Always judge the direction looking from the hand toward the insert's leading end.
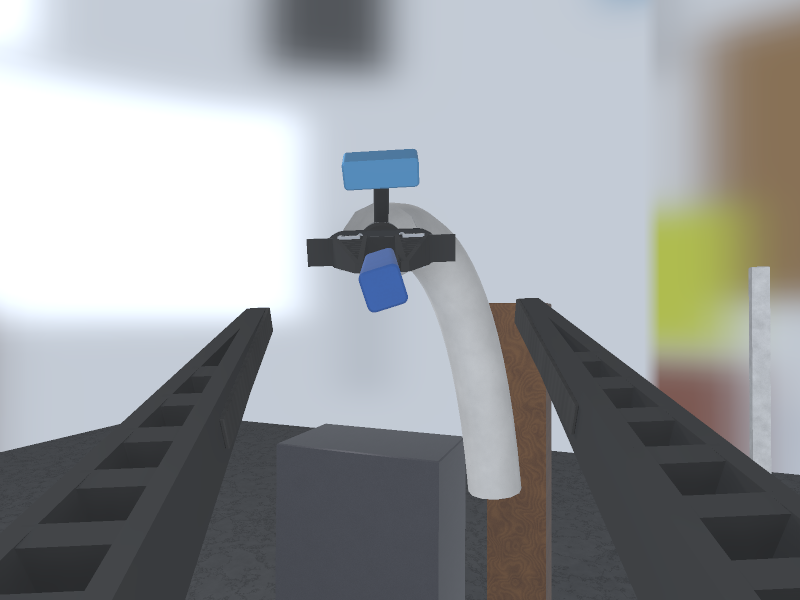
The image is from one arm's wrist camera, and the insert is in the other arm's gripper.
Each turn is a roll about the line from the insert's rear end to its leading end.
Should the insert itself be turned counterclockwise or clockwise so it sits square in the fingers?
counterclockwise
